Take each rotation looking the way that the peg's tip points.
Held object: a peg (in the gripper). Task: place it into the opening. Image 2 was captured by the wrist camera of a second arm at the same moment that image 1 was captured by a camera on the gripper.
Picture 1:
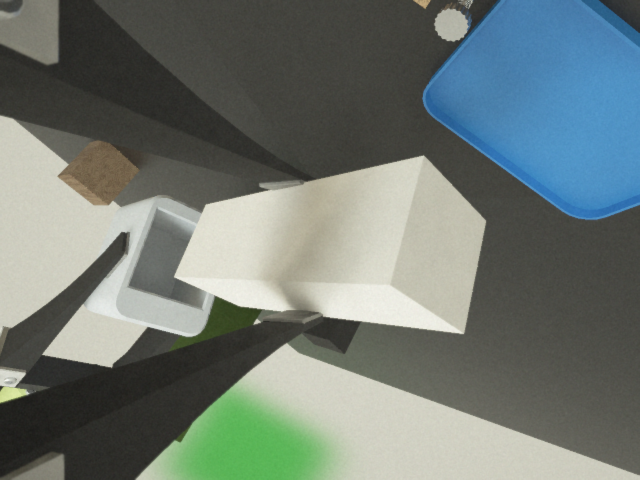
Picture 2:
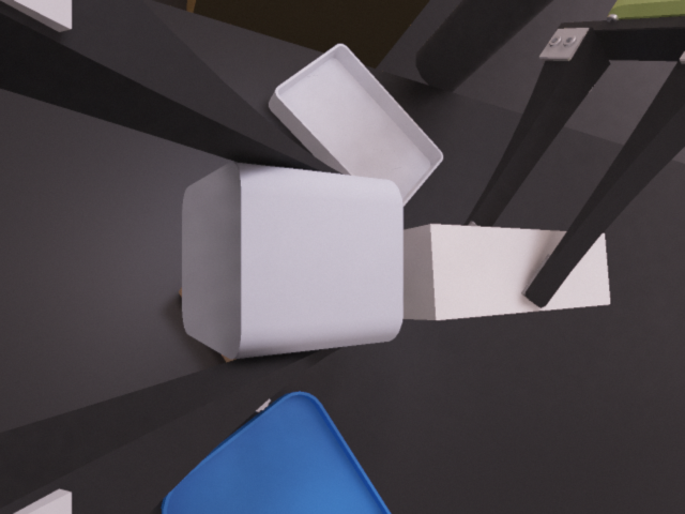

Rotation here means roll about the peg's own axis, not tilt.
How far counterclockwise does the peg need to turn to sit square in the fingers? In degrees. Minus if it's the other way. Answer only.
+26.2
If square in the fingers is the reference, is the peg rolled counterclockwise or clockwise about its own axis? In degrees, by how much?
Clockwise, 26.2 degrees
